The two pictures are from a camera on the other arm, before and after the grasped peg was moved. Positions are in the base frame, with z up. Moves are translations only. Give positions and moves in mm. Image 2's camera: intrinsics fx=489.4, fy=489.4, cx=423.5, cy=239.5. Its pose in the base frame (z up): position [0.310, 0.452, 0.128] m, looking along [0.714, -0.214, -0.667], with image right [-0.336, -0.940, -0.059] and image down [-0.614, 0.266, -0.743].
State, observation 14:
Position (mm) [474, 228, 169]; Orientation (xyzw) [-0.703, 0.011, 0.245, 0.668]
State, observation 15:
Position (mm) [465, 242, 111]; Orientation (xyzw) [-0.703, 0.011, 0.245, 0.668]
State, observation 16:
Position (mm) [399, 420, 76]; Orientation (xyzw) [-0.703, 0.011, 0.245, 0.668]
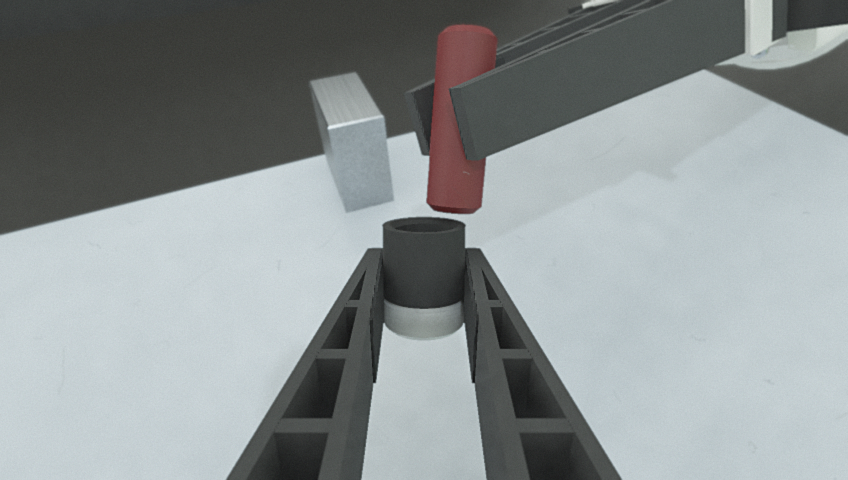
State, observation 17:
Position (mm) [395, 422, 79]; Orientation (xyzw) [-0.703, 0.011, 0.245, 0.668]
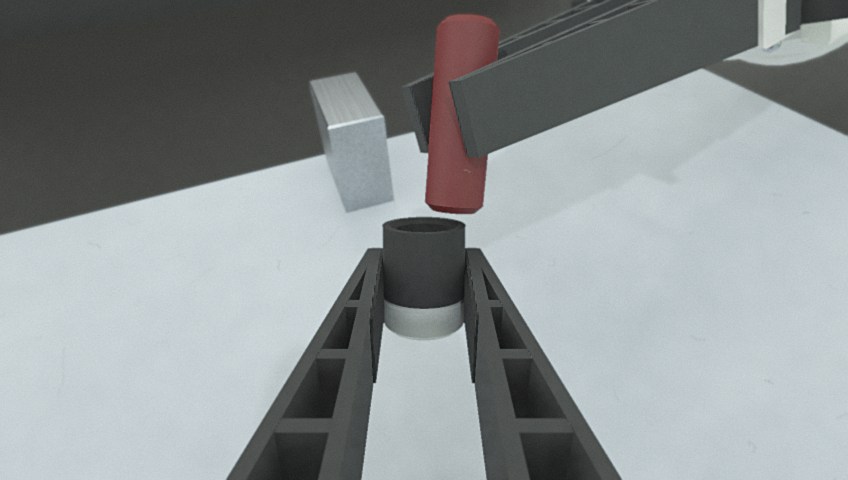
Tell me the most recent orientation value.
[-0.703, 0.011, 0.245, 0.668]
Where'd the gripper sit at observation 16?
[399, 420, 76]
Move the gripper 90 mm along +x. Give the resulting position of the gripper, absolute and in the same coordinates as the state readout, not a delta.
[485, 422, 79]
